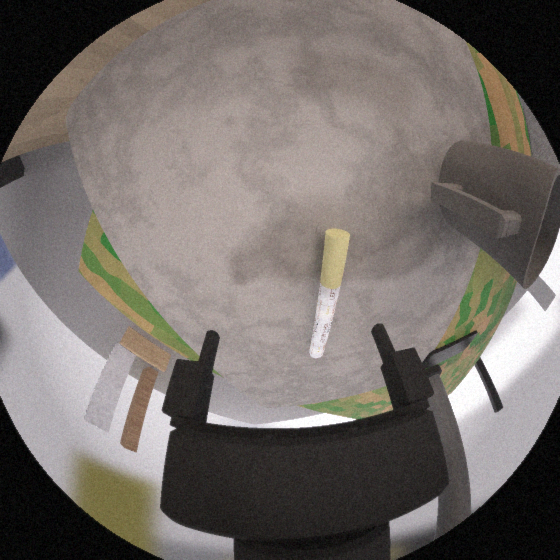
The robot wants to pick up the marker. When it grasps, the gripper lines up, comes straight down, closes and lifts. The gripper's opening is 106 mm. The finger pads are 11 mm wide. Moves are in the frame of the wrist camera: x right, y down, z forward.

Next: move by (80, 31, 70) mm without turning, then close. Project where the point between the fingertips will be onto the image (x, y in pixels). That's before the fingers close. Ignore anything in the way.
(362, 339)

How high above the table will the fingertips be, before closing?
8 mm

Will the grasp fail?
Yes

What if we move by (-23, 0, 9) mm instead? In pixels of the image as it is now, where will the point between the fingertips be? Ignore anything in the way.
(264, 330)

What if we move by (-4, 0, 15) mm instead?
(291, 328)

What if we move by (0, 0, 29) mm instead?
(294, 324)

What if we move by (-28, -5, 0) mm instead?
(255, 326)
